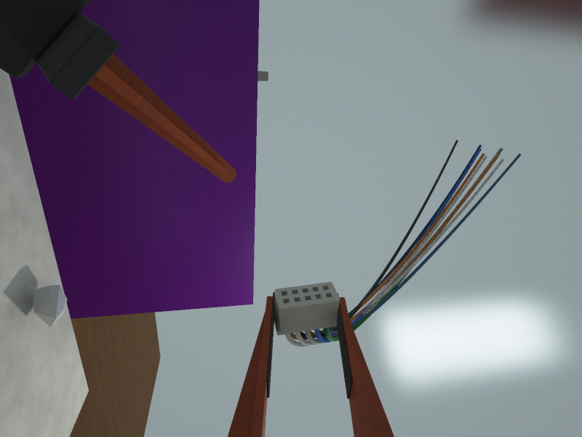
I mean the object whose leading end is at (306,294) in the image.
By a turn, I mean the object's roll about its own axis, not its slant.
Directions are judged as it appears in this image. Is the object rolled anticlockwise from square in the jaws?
yes

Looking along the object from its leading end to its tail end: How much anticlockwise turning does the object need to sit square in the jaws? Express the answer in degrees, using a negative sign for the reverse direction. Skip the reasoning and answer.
-11.7
